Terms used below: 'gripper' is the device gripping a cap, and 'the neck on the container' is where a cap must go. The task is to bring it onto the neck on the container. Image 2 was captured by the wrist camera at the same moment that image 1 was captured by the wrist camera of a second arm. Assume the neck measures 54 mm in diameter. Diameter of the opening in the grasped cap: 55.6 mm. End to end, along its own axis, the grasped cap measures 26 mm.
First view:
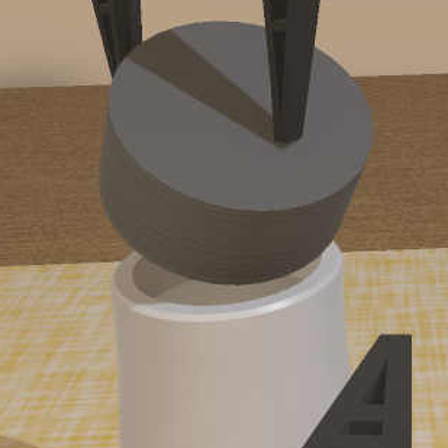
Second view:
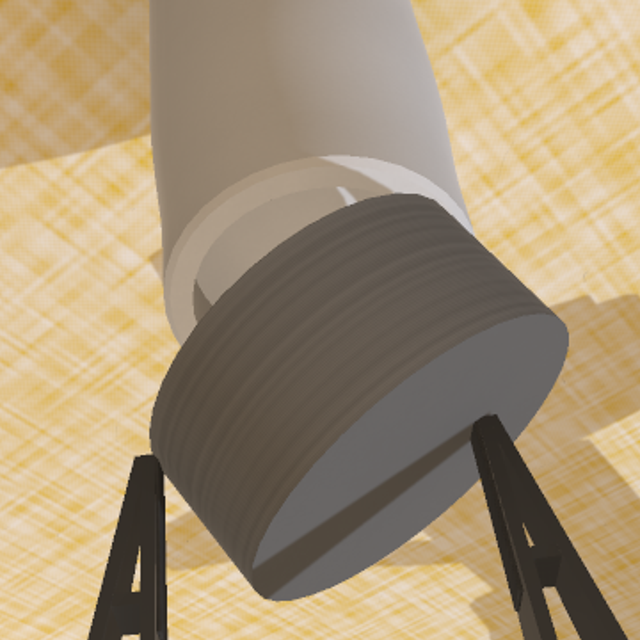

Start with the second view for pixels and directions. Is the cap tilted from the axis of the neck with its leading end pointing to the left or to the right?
Left
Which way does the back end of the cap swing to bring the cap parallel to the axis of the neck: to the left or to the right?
Left
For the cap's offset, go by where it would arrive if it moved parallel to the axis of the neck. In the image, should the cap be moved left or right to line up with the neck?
Right
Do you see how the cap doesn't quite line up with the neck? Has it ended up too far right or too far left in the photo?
It's ended up too far left.
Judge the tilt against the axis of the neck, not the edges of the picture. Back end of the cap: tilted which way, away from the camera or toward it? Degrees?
Away from the camera, 16°
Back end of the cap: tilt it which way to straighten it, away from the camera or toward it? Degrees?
Toward the camera, 16°
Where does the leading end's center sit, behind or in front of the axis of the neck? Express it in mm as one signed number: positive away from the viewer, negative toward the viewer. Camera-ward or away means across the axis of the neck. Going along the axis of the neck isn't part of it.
-5
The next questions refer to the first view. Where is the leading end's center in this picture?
[227, 181]
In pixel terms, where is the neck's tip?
[228, 261]
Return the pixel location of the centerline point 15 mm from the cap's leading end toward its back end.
[238, 139]
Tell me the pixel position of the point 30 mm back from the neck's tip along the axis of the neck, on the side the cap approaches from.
[220, 140]
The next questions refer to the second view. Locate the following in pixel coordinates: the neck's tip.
[323, 298]
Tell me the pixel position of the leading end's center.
[307, 350]
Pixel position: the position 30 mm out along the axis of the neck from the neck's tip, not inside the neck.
[344, 429]
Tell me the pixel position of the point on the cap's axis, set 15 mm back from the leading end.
[367, 416]
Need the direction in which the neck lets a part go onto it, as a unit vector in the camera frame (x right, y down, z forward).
[-0.08, -0.78, 0.62]
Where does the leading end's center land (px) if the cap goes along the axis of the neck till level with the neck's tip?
[297, 276]
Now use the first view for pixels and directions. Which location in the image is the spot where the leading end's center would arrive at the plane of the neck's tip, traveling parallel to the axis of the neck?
[232, 249]
